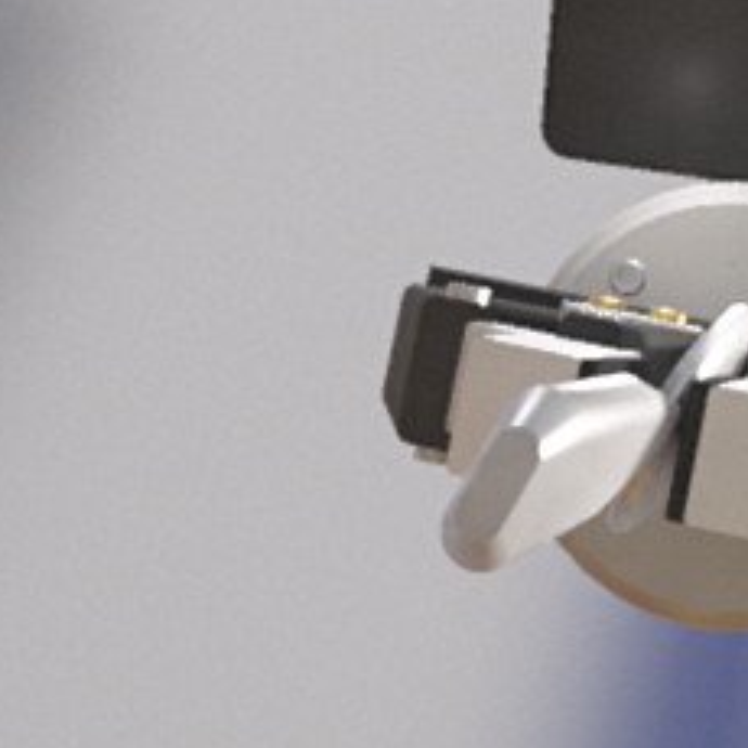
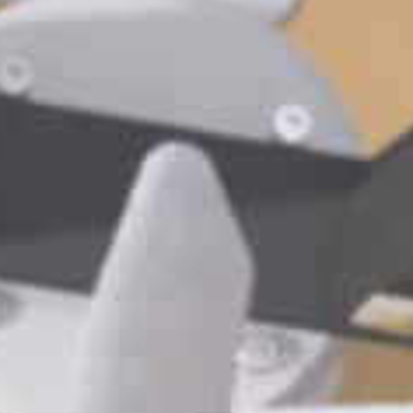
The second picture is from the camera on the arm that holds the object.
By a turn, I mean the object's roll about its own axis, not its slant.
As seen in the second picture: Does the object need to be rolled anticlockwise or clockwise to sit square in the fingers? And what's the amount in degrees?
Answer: Clockwise, 19°
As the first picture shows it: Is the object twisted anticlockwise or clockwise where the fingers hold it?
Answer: Clockwise
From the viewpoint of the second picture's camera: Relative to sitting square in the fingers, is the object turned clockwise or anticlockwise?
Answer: Anticlockwise
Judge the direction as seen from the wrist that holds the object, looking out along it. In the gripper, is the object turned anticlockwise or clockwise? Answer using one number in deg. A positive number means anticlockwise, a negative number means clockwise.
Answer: 19
